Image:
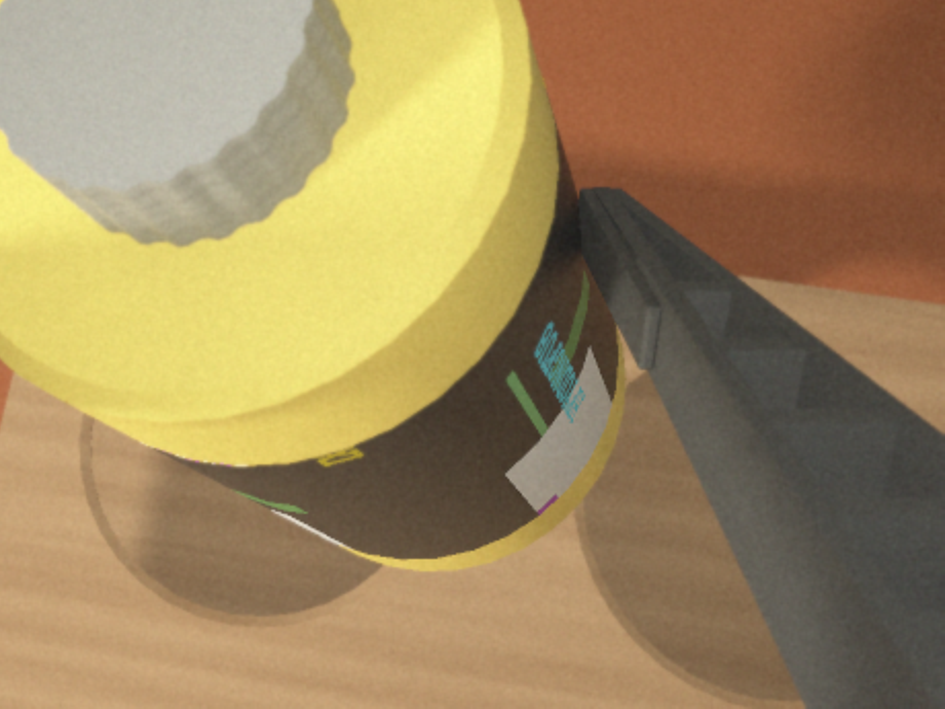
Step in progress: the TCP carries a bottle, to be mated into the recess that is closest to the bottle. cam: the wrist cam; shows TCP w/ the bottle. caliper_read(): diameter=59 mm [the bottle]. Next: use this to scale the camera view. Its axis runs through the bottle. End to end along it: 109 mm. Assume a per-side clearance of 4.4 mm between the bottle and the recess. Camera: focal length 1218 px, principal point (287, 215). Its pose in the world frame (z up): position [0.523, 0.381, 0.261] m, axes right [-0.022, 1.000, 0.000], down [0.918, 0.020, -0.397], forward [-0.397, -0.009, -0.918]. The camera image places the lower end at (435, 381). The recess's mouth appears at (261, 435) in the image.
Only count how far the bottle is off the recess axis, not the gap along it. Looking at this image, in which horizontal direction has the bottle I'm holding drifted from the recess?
To the right.
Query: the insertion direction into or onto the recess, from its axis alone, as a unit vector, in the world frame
[0.00, 0.00, -1.00]
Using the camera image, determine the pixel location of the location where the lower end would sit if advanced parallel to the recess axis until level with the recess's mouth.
(407, 450)
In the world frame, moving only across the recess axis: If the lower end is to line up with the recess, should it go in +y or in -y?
-y
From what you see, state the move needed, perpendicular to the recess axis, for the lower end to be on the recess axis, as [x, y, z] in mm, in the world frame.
[-2.2, -28.6, 0.0]
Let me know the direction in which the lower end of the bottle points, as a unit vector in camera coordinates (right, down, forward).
[0.33, 0.38, 0.86]
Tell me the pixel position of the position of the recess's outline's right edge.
(433, 435)
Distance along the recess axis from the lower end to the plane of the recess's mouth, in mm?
Hard to tell from nearly end-on: roughly 29 to 54 mm. A side view would help.
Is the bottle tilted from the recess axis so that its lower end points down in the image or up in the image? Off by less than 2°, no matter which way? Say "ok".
ok
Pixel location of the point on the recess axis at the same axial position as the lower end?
(255, 364)
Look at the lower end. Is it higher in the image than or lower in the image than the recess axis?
Lower
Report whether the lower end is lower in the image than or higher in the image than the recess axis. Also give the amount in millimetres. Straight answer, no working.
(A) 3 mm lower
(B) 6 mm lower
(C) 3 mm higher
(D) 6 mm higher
A
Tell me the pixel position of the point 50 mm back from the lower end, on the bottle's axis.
(345, 273)
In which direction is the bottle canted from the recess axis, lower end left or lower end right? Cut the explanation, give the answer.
Right
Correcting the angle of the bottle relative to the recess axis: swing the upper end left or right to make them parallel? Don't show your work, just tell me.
Right
